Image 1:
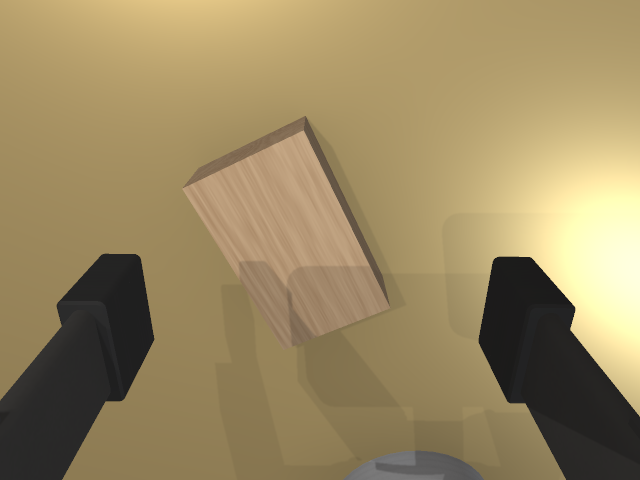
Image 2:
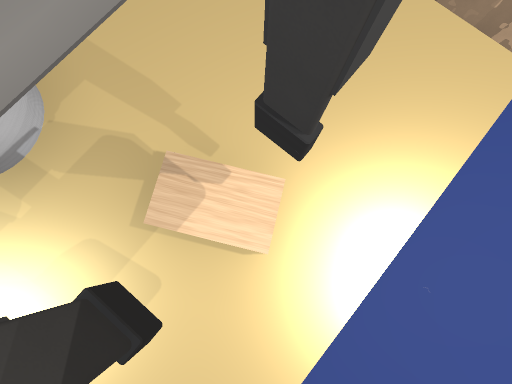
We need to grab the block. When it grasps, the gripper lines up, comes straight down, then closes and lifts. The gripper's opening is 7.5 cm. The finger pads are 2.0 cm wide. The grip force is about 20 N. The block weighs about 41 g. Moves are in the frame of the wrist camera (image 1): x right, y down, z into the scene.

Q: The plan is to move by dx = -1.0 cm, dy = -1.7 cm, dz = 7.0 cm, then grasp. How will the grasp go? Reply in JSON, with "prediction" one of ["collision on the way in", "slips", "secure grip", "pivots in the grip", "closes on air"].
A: {"prediction": "secure grip"}

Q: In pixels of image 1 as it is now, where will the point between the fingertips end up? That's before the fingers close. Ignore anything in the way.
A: (290, 230)

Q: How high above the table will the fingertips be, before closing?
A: 0.6 cm

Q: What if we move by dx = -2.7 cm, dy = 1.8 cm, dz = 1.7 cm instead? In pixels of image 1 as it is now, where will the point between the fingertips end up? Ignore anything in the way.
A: (212, 361)

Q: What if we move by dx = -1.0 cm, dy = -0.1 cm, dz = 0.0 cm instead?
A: (273, 294)
